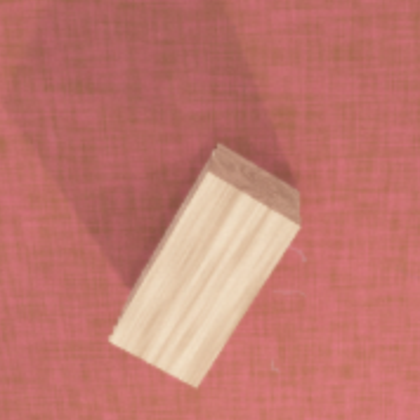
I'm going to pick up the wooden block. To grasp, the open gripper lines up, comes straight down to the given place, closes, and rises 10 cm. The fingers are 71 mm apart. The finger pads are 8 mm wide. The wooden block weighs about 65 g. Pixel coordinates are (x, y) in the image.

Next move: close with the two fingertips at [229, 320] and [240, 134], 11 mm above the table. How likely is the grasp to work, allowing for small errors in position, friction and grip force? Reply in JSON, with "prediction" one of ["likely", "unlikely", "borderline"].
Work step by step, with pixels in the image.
Way in: a finger hits the wooden block at [215, 358].
Answer: {"prediction": "unlikely"}
